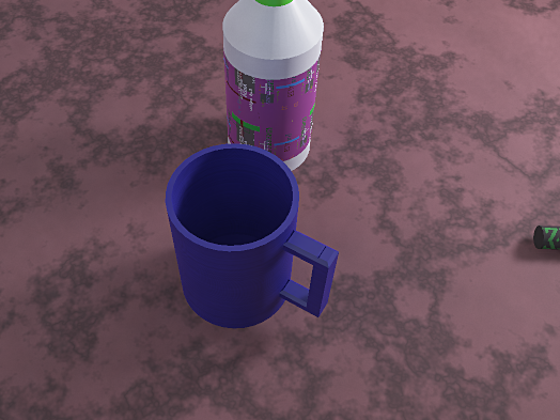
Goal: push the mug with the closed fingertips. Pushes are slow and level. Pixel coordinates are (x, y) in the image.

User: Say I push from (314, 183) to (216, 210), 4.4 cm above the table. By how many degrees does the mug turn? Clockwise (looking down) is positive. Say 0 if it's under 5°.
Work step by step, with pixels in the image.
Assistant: In the image, it goes mostly left.
The center of mass is at (243, 250).
The push's line passes above the center of mass.
Pushing left, above the center of mass, turns it counterclockwise.
Answer: -30
